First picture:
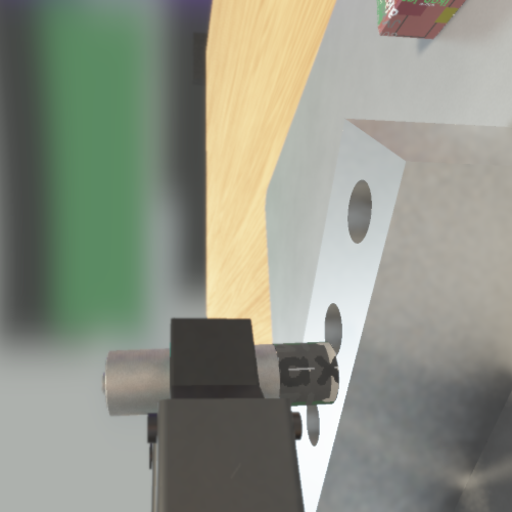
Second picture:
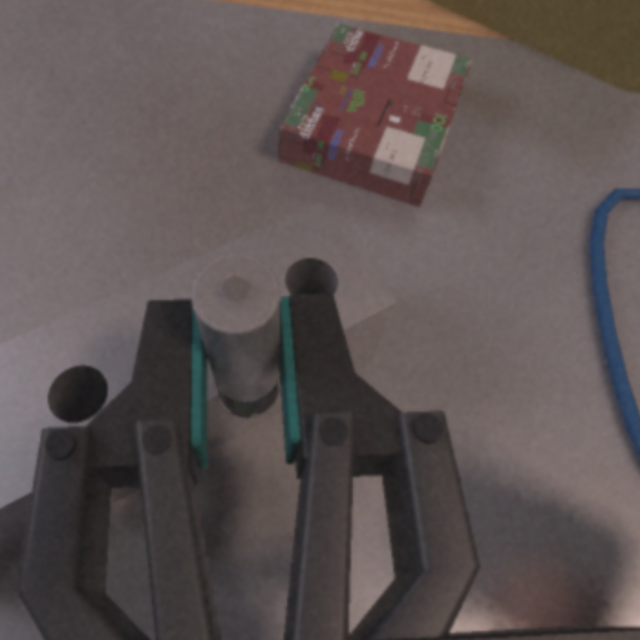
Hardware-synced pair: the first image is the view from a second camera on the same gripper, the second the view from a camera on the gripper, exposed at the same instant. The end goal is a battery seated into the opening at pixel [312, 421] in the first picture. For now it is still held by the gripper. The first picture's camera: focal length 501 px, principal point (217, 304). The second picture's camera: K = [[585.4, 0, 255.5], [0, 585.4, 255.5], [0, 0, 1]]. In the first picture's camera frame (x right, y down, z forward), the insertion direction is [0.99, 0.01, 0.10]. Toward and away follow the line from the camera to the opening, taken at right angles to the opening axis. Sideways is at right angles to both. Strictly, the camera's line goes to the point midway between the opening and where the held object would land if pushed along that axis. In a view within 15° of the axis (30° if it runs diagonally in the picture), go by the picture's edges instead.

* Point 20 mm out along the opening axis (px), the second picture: (54, 362)
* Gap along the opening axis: 0.71 cm
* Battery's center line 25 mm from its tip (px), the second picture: (243, 348)
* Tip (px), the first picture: (330, 372)
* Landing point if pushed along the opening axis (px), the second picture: (248, 398)
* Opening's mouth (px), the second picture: (78, 393)
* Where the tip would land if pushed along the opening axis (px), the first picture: (360, 372)
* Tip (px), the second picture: (248, 388)

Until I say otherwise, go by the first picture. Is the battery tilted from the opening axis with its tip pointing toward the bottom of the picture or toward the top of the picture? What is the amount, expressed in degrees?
2.5° up

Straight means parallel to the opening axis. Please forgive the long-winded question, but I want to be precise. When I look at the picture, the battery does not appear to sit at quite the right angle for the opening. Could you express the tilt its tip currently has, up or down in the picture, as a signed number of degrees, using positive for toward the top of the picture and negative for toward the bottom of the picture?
+2.5°

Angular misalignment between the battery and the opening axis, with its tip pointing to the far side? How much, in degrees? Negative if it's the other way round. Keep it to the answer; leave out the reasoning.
-1.3

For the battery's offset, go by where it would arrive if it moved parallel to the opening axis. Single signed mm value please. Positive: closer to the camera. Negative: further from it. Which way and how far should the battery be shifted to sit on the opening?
-39.9

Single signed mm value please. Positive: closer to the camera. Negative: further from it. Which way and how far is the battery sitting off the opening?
39.9
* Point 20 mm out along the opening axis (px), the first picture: (247, 422)
